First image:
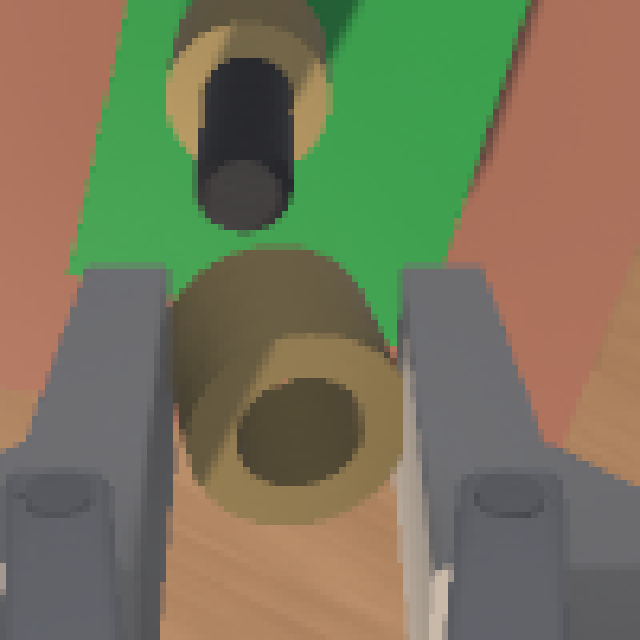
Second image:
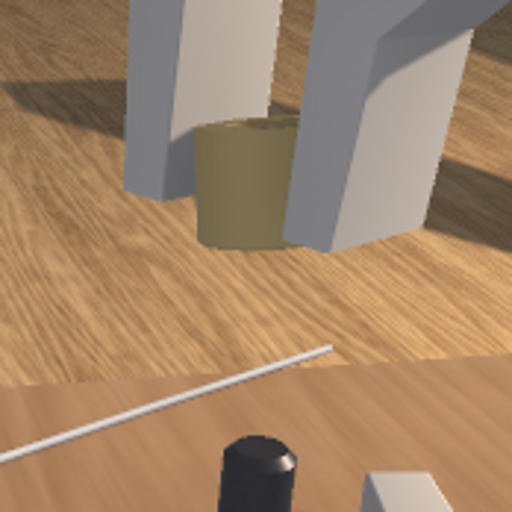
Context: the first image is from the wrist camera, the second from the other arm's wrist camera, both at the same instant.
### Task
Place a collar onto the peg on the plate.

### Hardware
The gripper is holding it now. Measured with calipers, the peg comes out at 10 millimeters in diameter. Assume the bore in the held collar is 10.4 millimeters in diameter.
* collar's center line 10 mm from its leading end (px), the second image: (267, 159)
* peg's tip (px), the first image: (243, 193)
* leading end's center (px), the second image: (269, 239)
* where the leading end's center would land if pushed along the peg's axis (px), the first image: (268, 194)
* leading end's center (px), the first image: (266, 337)
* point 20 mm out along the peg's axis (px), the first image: (239, 287)
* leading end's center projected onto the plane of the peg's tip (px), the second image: (247, 440)
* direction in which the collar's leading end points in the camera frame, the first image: [-0.18, -0.48, 0.86]

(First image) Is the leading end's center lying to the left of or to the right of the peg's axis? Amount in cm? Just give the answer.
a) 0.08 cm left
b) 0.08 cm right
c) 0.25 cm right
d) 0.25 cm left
c

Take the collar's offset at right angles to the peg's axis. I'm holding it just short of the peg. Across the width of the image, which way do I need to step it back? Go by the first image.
To the left.
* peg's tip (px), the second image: (261, 447)
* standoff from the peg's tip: 2.88 cm

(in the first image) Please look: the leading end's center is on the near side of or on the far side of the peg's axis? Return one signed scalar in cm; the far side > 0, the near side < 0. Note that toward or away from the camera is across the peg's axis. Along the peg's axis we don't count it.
0.00
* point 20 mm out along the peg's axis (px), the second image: (277, 309)

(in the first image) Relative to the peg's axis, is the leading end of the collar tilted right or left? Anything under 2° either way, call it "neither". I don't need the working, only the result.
left
